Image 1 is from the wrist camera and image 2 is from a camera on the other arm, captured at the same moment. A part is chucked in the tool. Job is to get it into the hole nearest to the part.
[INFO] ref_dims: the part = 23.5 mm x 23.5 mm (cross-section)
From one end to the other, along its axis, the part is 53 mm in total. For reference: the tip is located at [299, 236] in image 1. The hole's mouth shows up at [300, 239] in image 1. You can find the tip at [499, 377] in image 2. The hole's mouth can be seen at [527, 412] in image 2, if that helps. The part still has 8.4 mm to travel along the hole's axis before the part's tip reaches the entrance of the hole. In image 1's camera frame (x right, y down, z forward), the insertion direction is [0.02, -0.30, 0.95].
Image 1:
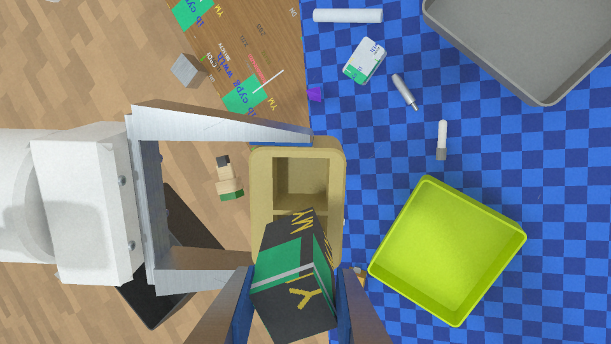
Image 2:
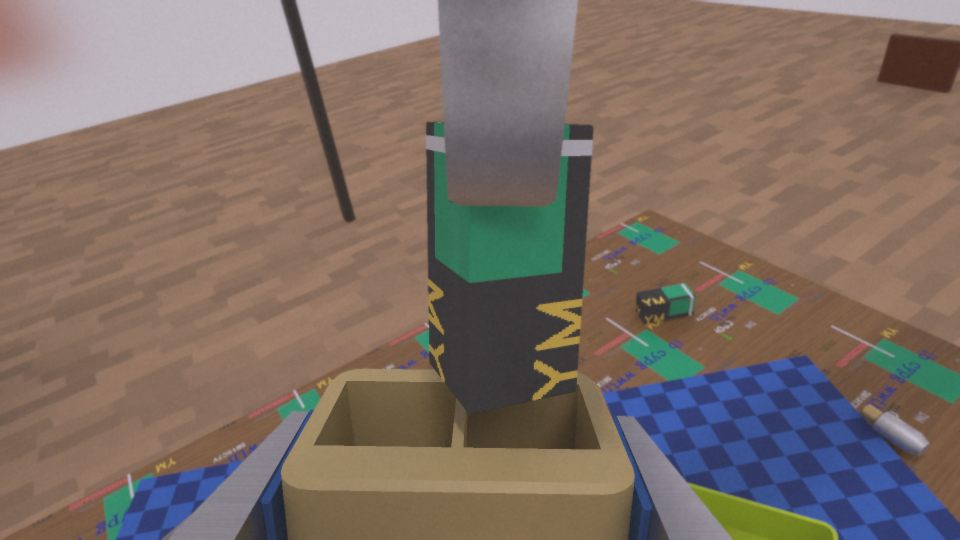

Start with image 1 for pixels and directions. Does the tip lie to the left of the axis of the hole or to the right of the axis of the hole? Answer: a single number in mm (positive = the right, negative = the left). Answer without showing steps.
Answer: 0
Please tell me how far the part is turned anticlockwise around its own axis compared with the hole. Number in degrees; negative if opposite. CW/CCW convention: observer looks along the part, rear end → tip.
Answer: +24
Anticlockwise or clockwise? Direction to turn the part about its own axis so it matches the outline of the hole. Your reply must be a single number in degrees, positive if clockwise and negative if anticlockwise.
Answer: +24
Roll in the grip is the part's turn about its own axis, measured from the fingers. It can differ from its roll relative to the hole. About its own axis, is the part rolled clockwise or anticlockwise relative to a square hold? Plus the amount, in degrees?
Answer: Anticlockwise, 24°
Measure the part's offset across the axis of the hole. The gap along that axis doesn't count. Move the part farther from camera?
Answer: Yes
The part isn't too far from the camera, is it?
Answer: No, it isn't.
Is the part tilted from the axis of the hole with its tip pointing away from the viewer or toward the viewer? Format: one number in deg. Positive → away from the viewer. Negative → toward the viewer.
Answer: 0
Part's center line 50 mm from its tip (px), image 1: [294, 306]
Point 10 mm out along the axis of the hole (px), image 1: [299, 249]
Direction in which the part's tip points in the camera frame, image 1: [0.02, -0.30, 0.95]
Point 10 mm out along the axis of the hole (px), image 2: [528, 370]
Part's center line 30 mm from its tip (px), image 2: [502, 240]
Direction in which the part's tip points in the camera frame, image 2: [-0.01, 0.96, 0.27]
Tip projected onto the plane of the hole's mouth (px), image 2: [498, 412]
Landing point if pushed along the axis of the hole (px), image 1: [299, 228]
